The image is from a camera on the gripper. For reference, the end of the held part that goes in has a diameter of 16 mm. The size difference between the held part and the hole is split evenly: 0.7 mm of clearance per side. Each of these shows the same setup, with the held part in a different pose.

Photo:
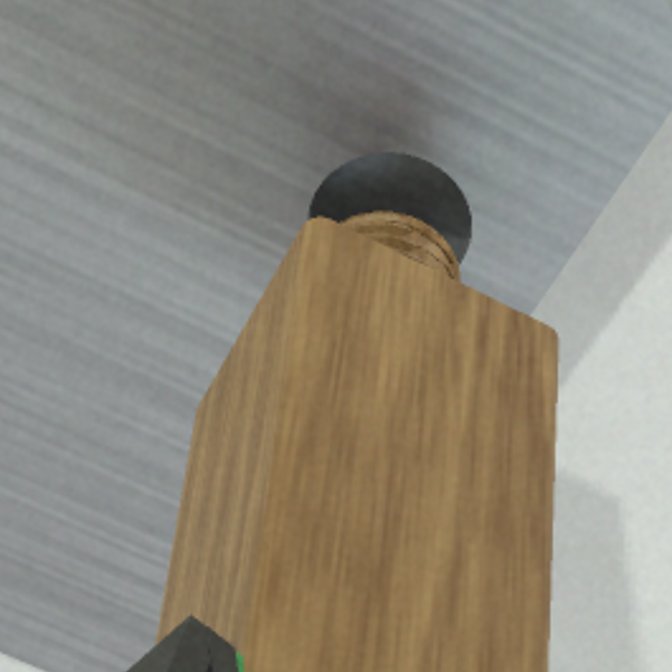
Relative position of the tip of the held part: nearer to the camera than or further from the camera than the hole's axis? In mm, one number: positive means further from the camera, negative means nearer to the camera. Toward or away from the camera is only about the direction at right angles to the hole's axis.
0.0
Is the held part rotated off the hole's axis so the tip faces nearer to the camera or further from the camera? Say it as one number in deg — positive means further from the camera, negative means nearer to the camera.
0
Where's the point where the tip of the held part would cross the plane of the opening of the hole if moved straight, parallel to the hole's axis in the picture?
(389, 227)
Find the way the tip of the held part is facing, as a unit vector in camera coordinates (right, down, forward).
[0.10, -0.61, 0.79]
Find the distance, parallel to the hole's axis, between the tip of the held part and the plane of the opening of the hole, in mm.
10.4 mm

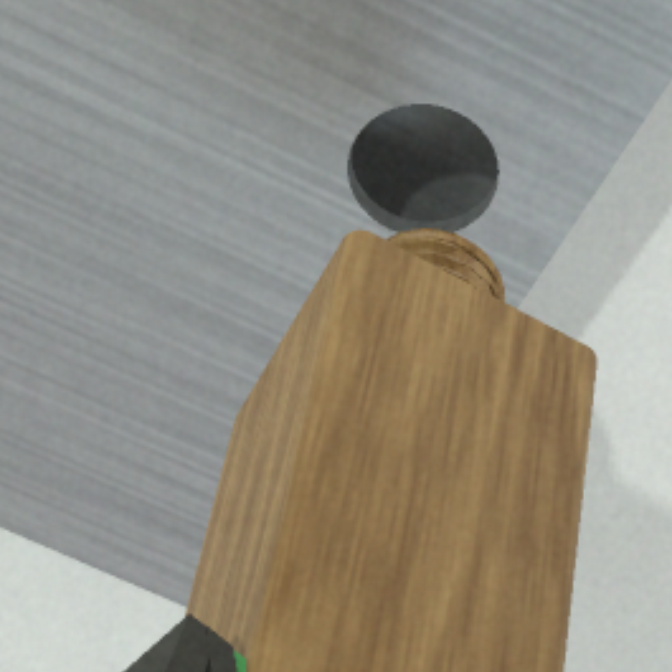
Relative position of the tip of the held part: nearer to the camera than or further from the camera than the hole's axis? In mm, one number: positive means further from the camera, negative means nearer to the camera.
-3.7
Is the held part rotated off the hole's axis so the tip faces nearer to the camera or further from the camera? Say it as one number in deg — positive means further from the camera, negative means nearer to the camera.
+4
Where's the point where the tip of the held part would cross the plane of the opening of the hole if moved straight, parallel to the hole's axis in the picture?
(452, 147)
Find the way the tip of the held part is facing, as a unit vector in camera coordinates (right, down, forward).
[0.16, -0.59, 0.79]
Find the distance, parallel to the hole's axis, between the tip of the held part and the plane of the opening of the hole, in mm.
29.7 mm

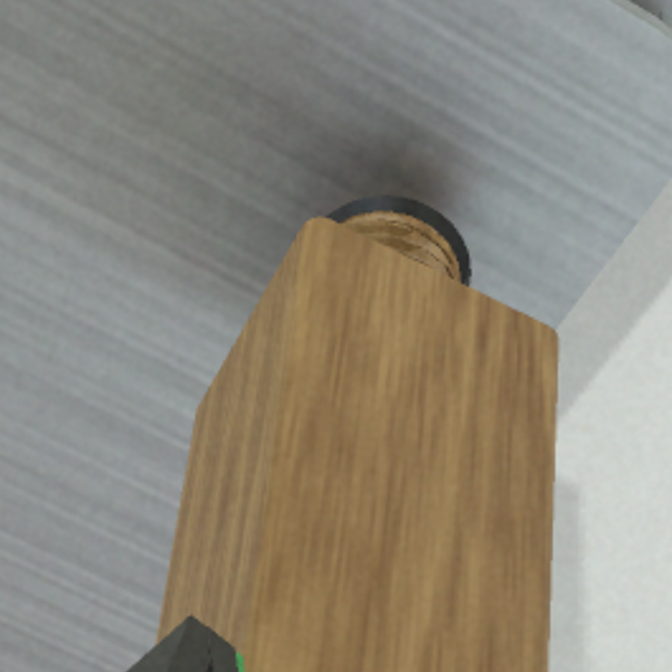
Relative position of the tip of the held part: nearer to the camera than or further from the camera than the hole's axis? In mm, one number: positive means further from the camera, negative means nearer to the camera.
-0.1
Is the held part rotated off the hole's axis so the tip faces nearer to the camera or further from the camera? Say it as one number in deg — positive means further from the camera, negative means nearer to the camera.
-2
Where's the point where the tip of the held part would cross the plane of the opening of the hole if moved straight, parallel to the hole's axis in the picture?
(384, 272)
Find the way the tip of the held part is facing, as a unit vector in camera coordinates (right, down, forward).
[0.10, -0.61, 0.79]
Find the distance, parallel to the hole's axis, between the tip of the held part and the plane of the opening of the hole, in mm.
1.0 mm

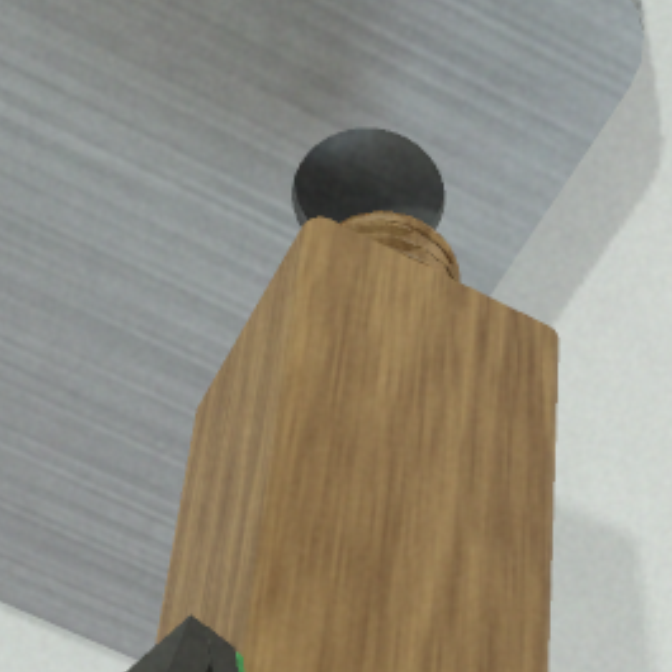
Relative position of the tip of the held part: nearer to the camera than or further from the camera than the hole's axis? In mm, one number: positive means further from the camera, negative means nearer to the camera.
-5.0
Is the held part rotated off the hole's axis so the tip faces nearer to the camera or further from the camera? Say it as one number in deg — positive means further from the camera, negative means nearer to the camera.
0
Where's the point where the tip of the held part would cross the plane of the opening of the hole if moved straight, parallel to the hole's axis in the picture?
(396, 160)
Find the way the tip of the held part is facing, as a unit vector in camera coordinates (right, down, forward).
[0.10, -0.61, 0.79]
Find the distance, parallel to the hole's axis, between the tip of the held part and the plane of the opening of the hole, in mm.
25.4 mm

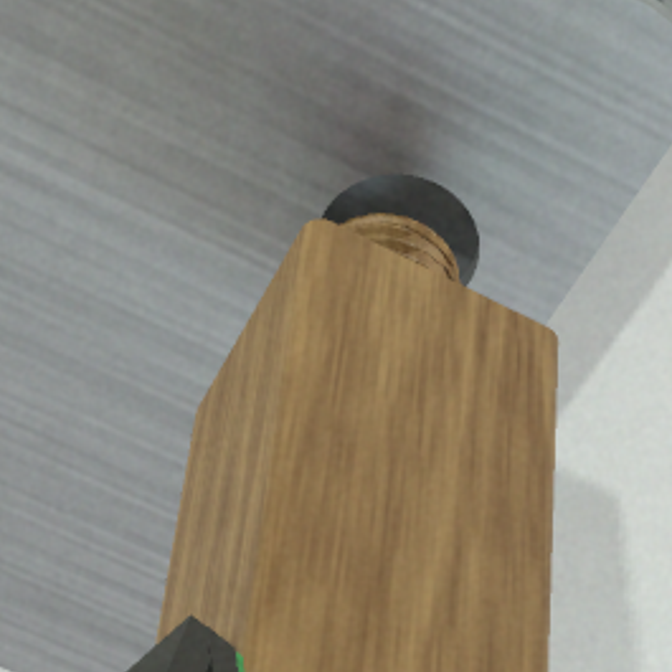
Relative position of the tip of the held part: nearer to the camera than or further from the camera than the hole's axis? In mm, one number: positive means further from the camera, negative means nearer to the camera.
-1.5
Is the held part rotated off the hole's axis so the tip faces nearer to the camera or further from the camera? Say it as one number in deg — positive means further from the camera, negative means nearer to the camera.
0
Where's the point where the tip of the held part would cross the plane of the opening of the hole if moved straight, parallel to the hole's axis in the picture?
(388, 234)
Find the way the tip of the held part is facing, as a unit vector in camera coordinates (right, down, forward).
[0.10, -0.60, 0.79]
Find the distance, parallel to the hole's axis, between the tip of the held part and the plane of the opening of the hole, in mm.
9.3 mm

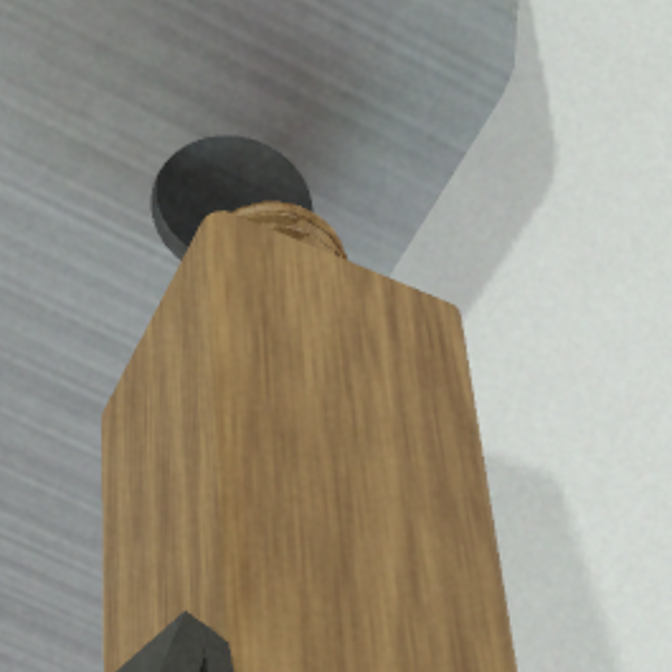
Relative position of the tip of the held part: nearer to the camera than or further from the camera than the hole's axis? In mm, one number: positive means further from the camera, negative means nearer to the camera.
-1.3
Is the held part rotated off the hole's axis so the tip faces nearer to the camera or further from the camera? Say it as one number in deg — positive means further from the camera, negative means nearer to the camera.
+2
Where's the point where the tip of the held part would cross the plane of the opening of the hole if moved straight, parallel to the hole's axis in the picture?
(283, 211)
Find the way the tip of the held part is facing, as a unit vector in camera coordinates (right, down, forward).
[-0.04, -0.61, 0.79]
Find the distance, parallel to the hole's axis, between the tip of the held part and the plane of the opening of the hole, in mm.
11.7 mm

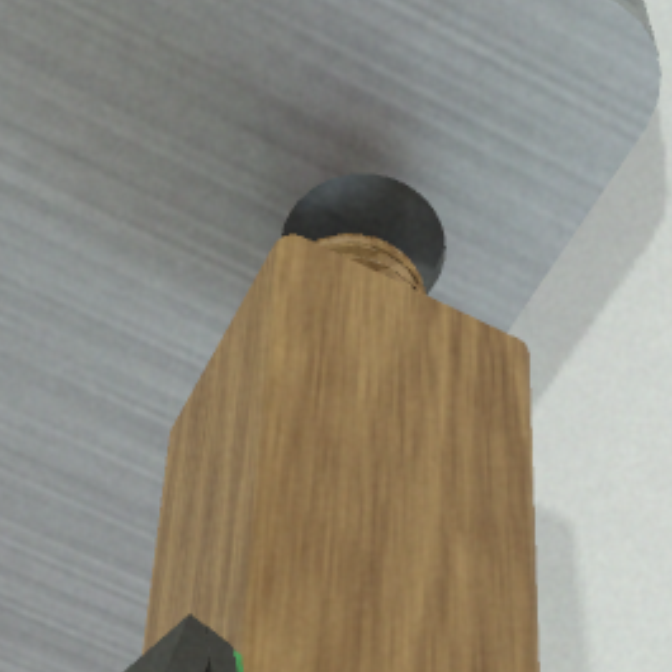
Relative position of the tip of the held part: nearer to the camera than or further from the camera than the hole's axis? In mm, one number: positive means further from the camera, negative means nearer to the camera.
+1.6
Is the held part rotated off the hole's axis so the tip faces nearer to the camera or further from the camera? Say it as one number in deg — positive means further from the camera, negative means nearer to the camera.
0
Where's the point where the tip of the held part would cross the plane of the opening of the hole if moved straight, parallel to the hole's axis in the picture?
(352, 262)
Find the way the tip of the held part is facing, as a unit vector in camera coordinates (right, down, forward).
[0.06, -0.58, 0.81]
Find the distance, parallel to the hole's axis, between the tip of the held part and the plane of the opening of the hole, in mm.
8.1 mm

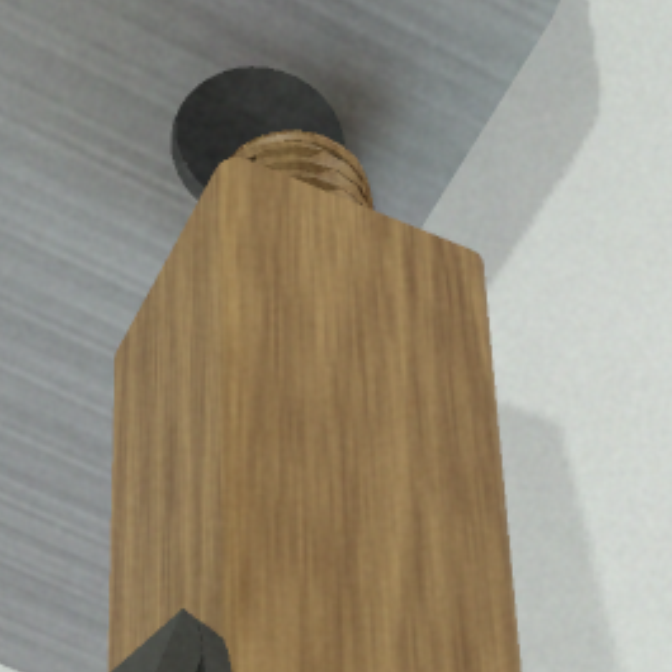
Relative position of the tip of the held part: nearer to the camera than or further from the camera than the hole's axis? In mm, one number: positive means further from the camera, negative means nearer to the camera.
+2.4
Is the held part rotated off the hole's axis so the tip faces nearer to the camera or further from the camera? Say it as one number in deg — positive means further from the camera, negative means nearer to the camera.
-5
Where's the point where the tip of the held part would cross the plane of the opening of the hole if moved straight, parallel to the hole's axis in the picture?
(294, 178)
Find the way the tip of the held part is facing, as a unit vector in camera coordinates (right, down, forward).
[-0.01, -0.69, 0.72]
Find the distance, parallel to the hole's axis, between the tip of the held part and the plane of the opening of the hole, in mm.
3.5 mm
